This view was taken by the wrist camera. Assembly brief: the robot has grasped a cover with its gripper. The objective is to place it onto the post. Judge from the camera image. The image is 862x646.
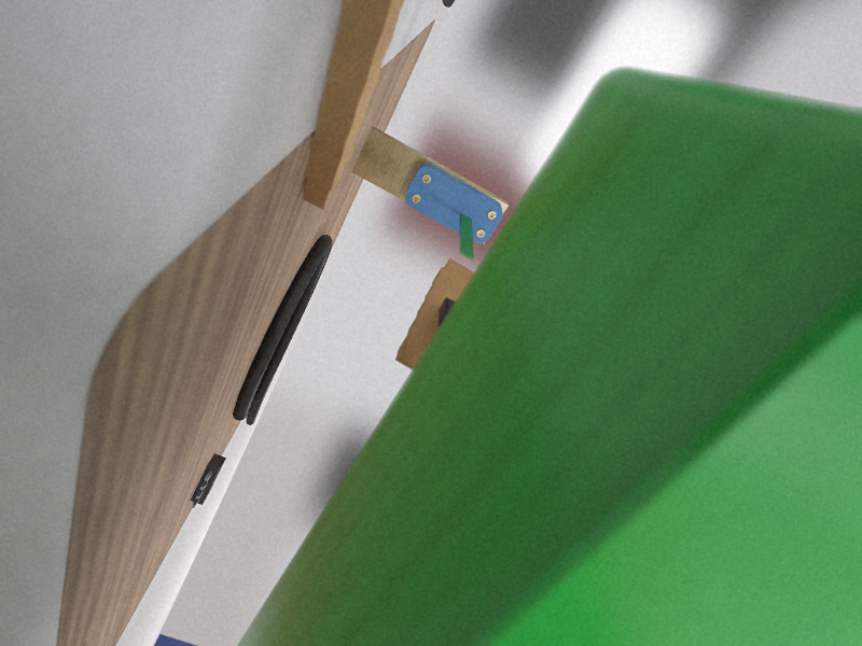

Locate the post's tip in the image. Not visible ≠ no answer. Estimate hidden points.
(466, 255)
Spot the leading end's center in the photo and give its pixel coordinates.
(458, 271)
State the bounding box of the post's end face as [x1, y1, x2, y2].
[459, 250, 474, 260]
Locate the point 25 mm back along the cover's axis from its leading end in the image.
(446, 301)
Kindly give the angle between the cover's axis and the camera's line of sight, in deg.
24.7°
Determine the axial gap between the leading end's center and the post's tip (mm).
22.3 mm
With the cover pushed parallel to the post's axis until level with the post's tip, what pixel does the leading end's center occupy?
(459, 249)
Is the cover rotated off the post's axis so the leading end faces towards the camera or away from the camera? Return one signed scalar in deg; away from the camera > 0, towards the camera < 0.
1.4
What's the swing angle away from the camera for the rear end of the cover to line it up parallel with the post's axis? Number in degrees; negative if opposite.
1.4
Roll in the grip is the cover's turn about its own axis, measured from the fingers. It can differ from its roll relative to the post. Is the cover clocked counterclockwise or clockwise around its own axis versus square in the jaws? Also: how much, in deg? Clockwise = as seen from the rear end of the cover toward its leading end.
clockwise, 0.4°
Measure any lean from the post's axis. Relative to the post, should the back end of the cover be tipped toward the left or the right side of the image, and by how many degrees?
Toward the right side, 8.9 degrees
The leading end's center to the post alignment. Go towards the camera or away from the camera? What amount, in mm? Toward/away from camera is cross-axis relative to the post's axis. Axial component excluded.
away, 2.8 mm
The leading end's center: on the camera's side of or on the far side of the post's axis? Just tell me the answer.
camera's side
